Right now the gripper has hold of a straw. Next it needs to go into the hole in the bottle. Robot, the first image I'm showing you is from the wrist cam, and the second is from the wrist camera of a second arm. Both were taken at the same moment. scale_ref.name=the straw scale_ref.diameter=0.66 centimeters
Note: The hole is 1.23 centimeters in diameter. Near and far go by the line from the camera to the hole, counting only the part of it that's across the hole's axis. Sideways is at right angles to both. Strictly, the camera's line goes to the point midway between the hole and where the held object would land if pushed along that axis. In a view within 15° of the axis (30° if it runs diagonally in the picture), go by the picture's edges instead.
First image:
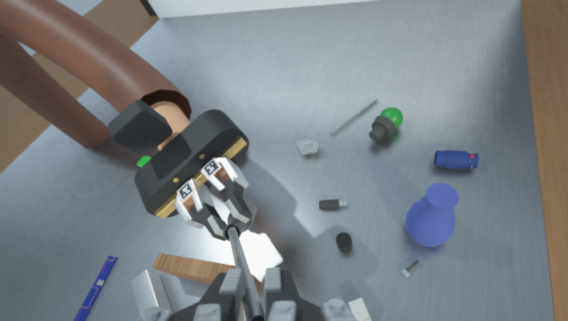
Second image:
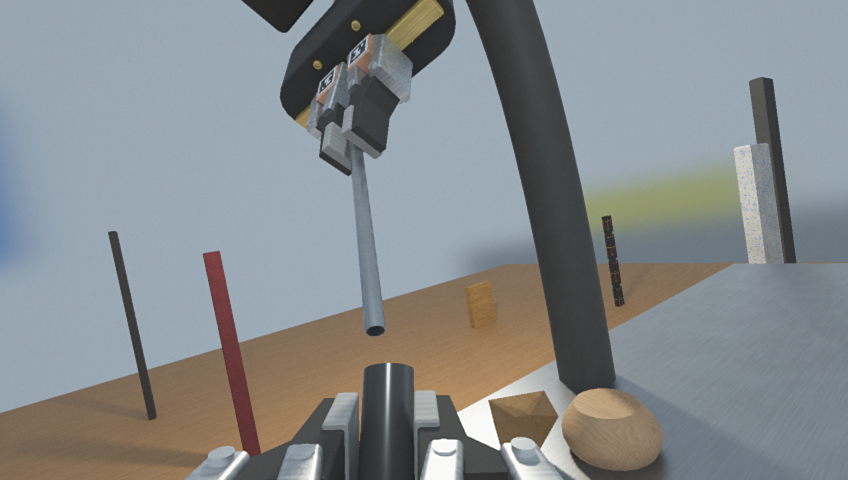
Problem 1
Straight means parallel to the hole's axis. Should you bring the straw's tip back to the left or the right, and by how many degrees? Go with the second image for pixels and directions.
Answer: The left, 8°
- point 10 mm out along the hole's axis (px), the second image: [389, 338]
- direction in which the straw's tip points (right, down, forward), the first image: [-0.26, 0.00, 0.96]
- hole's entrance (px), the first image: [232, 232]
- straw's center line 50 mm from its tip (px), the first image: [238, 253]
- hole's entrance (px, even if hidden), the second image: [389, 370]
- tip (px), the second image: [375, 331]
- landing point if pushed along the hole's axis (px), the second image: [373, 368]
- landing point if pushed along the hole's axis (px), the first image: [234, 227]

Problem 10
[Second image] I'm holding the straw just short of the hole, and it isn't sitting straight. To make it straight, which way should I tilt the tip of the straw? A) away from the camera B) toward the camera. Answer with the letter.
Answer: A
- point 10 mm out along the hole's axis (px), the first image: [230, 236]

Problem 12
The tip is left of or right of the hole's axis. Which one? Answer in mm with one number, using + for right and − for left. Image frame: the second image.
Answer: -4
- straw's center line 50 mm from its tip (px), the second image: [363, 222]
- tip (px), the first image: [232, 231]
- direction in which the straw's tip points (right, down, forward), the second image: [0.18, 0.71, -0.69]
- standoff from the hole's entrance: 12 mm

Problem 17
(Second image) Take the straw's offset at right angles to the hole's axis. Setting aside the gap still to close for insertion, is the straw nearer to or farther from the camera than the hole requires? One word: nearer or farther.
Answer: nearer

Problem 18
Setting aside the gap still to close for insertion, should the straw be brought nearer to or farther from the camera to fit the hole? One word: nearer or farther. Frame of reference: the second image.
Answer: farther
